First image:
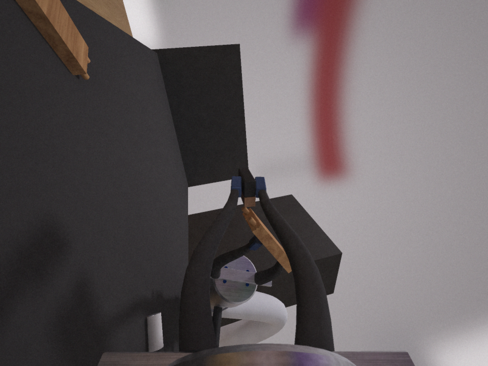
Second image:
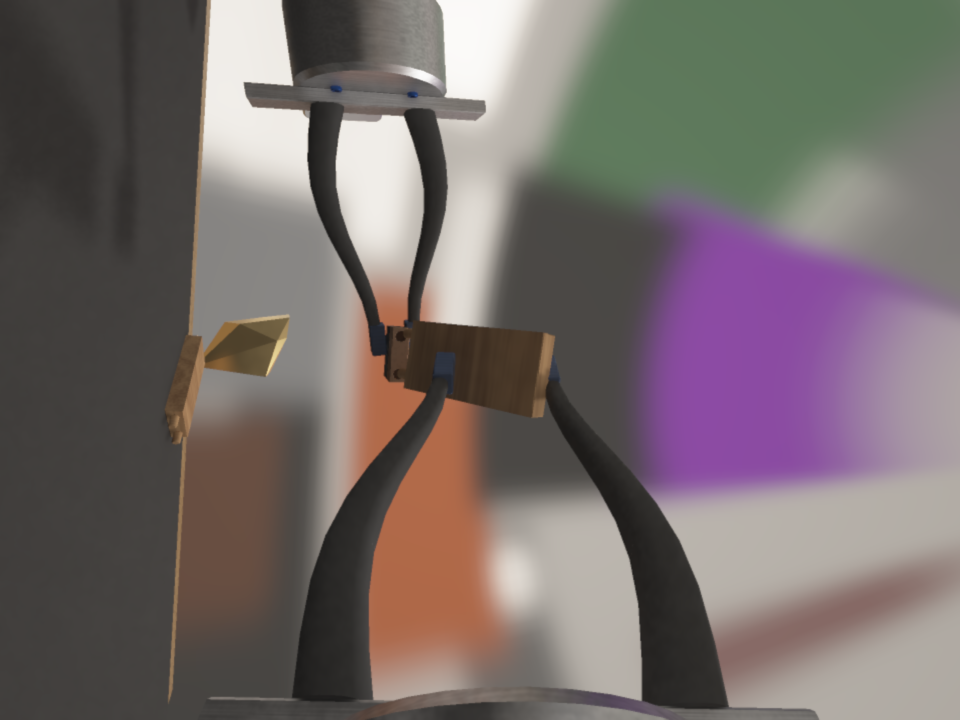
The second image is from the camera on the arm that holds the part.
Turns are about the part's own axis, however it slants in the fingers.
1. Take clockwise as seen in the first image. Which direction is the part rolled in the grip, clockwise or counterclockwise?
counterclockwise
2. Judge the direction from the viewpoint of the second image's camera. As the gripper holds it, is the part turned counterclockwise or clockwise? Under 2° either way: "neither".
clockwise
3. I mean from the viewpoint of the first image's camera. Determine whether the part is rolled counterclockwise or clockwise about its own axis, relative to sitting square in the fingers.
counterclockwise
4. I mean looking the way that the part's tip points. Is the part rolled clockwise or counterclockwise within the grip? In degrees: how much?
12° clockwise
